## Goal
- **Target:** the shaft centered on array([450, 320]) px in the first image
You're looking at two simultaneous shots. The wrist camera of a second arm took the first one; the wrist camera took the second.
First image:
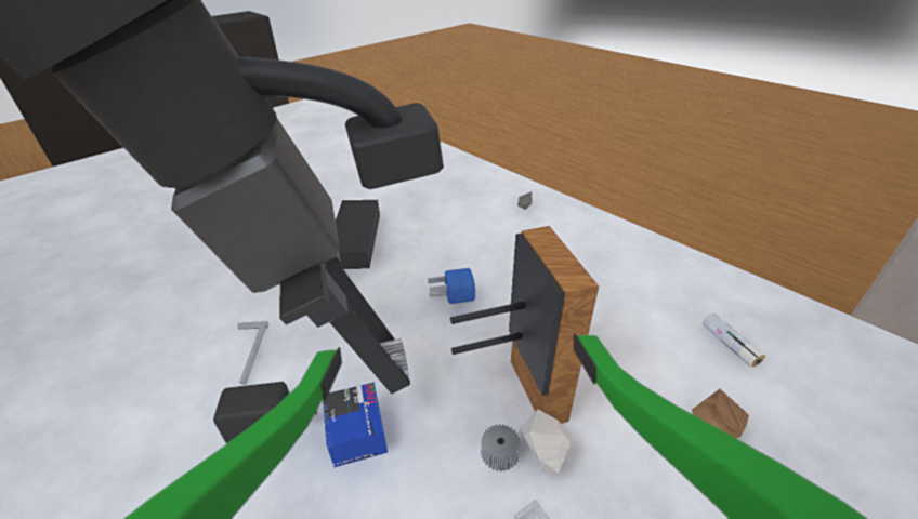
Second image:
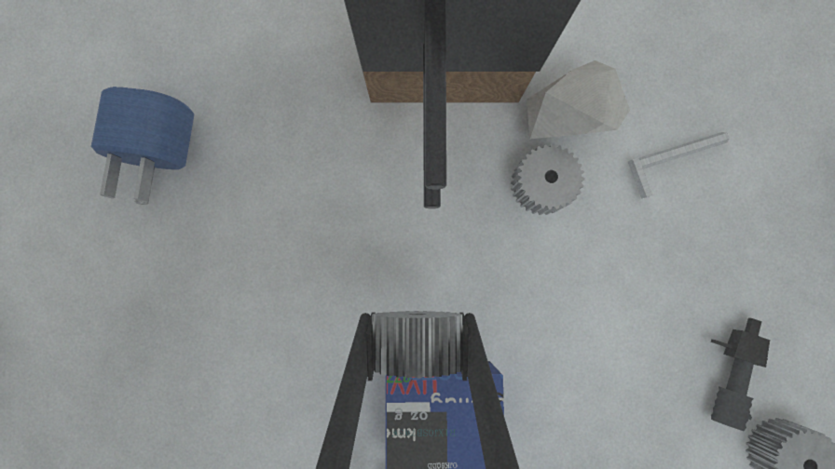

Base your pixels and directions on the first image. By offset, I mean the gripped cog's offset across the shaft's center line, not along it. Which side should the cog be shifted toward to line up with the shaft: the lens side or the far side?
the lens side

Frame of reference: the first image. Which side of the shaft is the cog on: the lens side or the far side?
the far side

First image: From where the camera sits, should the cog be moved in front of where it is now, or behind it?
in front

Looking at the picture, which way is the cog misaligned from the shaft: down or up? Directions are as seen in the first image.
Down

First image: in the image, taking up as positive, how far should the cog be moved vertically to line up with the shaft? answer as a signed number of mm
+16.4 mm
